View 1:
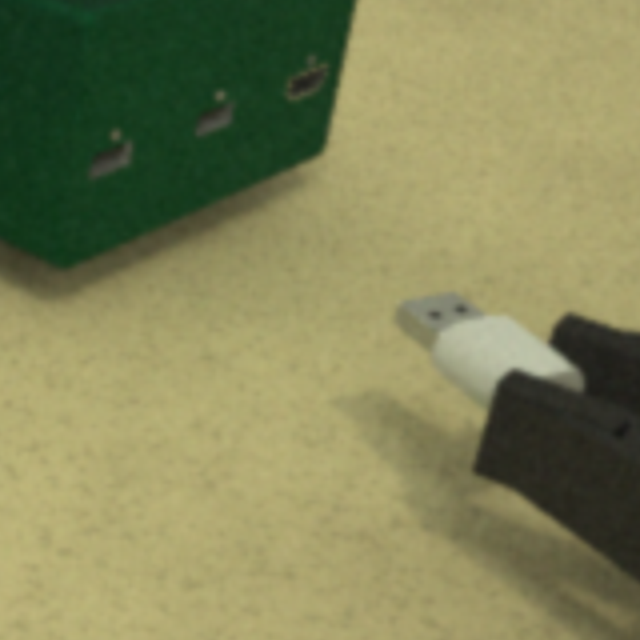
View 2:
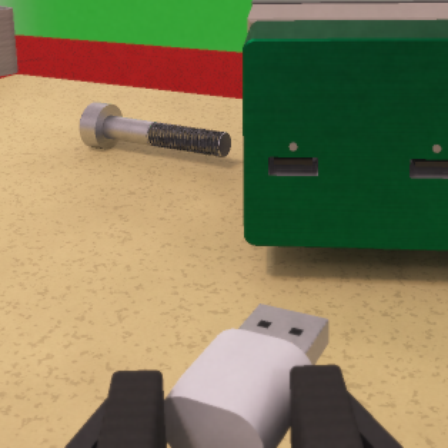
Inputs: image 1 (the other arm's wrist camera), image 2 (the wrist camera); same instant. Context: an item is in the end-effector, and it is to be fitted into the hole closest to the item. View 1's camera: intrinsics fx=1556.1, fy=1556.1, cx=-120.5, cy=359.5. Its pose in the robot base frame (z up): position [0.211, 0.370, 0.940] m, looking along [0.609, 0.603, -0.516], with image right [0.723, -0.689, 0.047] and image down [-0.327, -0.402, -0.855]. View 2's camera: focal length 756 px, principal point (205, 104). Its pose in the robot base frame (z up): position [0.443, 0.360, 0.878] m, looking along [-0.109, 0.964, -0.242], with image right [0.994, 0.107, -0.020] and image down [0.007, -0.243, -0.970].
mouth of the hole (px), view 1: (111, 159)
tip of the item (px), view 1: (423, 307)
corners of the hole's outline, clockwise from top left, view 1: (92, 156), (132, 140), (129, 163), (89, 179)
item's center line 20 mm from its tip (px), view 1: (502, 367)
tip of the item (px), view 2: (293, 322)
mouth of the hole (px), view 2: (293, 166)
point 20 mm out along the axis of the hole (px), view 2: (293, 195)
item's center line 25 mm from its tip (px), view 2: (224, 415)
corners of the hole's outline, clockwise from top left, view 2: (268, 156), (318, 157), (318, 176), (268, 175)
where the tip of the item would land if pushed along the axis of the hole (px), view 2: (292, 178)
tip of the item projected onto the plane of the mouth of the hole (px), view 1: (109, 173)
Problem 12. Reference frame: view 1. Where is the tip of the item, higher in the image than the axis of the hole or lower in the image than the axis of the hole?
lower
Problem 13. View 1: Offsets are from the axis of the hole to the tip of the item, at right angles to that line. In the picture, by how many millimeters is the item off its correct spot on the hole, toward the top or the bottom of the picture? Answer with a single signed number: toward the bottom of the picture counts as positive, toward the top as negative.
+3 mm
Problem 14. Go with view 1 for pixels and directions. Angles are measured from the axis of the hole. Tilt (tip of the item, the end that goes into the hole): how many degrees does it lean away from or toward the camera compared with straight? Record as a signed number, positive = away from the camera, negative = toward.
19°
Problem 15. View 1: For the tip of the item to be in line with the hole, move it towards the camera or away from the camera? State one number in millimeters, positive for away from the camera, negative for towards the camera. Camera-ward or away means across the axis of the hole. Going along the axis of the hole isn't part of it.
-1
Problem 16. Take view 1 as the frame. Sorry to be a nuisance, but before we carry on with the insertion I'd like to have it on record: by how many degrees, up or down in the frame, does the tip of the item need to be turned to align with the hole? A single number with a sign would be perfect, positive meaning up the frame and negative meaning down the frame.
-11°
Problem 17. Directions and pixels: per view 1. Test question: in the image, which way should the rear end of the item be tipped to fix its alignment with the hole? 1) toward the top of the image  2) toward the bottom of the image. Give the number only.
1
